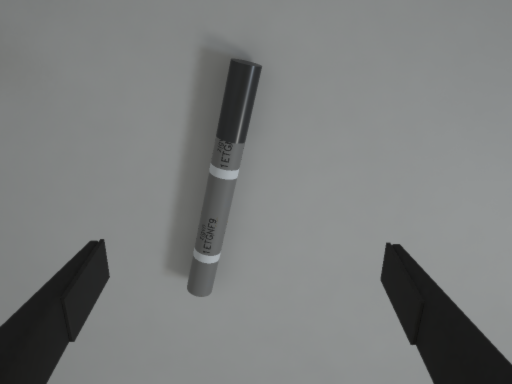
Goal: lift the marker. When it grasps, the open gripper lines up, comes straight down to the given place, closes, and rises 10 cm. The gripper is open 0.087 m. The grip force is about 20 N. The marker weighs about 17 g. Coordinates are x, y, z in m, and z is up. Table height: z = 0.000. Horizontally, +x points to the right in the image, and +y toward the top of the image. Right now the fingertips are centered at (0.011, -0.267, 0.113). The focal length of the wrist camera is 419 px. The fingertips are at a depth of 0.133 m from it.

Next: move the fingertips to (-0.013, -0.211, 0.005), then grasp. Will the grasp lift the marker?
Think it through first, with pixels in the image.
Open fingertips: (113, 44) and (287, 47)
Their height above the table: 0.005 m
Way in: clear.
The fingers overlap it by 0.010 m from their tips.
They only catch its edge, so the first finger pushes it aside.
Answer: No

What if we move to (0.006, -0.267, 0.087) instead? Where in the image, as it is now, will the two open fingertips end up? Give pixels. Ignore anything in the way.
(118, 220) and (351, 222)

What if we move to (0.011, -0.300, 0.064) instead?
(152, 261) and (343, 263)

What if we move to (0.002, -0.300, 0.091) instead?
(114, 298) and (335, 300)

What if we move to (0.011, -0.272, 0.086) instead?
(132, 230) and (361, 233)

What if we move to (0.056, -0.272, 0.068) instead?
(252, 209) and (459, 211)

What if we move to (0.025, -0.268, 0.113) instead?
(154, 259) and (429, 263)

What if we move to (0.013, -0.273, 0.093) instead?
(132, 242) and (371, 245)

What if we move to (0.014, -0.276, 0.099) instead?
(132, 256) and (377, 259)
